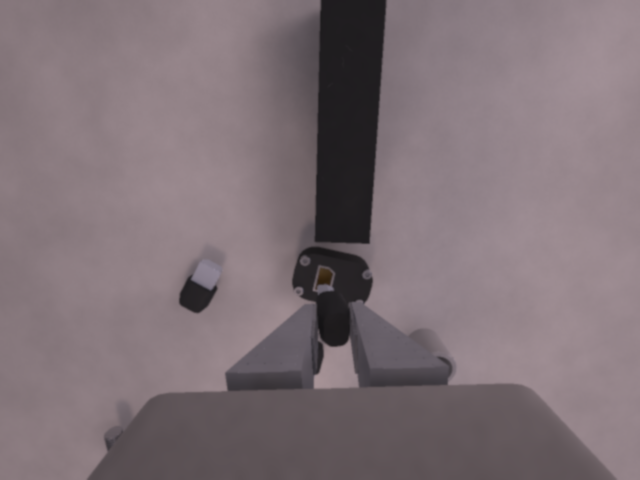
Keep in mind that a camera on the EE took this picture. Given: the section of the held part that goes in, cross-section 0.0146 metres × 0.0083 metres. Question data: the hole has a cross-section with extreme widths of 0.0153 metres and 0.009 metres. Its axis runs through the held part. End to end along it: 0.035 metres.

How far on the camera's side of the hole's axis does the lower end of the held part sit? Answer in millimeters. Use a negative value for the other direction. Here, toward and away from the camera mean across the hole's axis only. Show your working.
Leading end at [325, 297], hole at [324, 279]
Gap along the axis ≈ 25.6 mm
Pushed straight in, it lands at [325, 279]
Its miss has a component of 0.2 px toward the camera
Scale that way ≈ 1.5 px/mm
Offset = 0.2 / 1.5 = 0.1 mm
=> 0.1

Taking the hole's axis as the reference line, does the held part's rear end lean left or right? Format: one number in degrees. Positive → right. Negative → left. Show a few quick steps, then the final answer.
Leading end at [325, 297]
30 mm back along its center line: [334, 324]
If it were straight, that would be at [325, 325]
The difference has a component of 9.4 px right
At about 2.25 px/mm, that's 9.4 / 2.25 = 4.2 mm
Its rear end leans asin(4.2 / 30) = 8° that way, so its leading end points left
=> 8

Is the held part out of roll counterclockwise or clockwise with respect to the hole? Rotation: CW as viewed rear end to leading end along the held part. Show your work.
Across its leading end, its midline runs from [318, 297] to [333, 296]
Matched to the hole, that would run from [318, 295] to [333, 298]
So it's rolled about 15° counterclockwise
=> Counterclockwise

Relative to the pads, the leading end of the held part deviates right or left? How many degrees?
Left, 8°

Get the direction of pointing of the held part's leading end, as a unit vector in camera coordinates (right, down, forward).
[-0.12, -0.22, 0.97]

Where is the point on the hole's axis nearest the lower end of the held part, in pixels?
[324, 297]

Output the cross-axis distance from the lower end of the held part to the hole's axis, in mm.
0.9 mm
